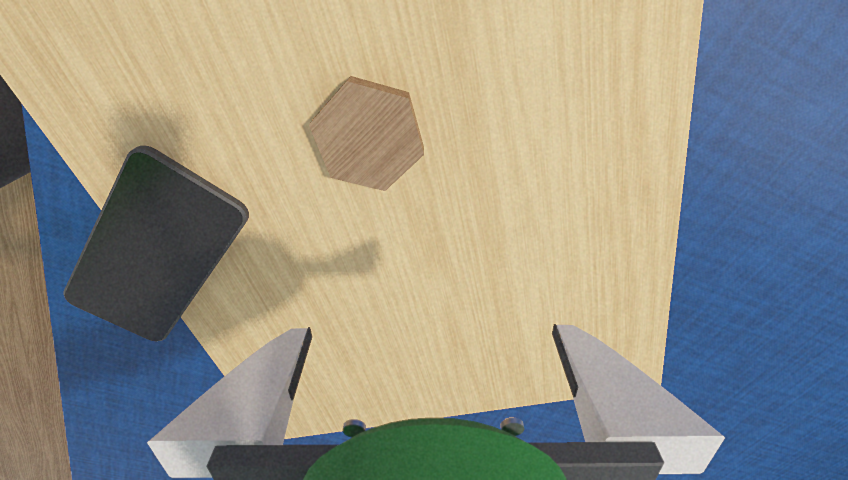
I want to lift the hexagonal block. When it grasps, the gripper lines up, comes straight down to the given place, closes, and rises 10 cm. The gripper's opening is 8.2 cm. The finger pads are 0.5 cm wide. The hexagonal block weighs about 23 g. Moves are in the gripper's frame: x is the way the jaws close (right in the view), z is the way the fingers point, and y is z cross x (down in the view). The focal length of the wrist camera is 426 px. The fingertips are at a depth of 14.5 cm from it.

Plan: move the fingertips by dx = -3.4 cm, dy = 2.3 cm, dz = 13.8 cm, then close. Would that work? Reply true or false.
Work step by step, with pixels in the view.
Open fingertips: (312, 201) and (439, 199)
Their height above the table: 0.7 cm
Way in: clear.
Between the pads: nothing. They close 0.7 cm to the side of it.
Answer: false

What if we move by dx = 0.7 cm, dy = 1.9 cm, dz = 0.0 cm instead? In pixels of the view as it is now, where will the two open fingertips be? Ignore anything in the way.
(338, 369) and (562, 366)

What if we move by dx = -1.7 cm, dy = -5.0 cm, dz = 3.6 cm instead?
(261, 154) and (497, 149)

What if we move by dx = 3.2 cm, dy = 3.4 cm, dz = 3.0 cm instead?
(411, 336) and (597, 334)

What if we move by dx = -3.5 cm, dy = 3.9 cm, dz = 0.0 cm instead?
(240, 404) and (448, 402)

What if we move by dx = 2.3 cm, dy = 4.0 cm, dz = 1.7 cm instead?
(390, 369) and (583, 367)

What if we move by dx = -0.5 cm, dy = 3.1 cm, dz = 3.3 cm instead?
(328, 327) and (513, 325)

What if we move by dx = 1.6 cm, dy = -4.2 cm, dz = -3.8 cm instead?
(312, 316) and (701, 311)

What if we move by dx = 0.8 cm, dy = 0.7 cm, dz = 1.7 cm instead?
(343, 312) and (558, 309)
